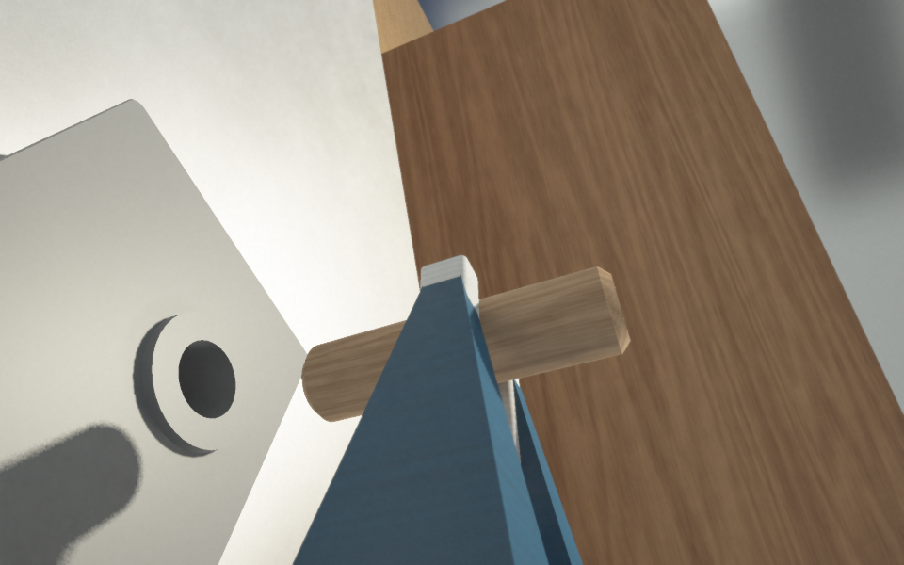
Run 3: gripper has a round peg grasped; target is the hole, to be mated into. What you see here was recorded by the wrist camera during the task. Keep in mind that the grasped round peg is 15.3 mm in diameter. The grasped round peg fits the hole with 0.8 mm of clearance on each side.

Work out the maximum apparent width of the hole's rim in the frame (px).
79 px
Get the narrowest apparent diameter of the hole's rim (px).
55 px
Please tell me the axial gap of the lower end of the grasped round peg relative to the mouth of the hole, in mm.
25.6 mm
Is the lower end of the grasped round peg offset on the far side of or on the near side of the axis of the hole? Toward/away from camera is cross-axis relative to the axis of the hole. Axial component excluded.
Near side
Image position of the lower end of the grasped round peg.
[318, 384]
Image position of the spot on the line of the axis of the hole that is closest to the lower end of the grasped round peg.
[313, 348]
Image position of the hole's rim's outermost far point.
[234, 372]
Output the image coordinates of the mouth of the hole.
[208, 378]
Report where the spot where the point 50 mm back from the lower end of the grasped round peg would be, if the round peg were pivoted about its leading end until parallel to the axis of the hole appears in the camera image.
[567, 317]
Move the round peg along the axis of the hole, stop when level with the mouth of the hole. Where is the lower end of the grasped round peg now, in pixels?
[212, 413]
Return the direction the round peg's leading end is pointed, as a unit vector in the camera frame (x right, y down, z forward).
[-0.93, 0.27, 0.26]
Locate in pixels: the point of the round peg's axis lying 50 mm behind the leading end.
[568, 320]
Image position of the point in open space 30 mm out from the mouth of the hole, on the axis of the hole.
[332, 342]
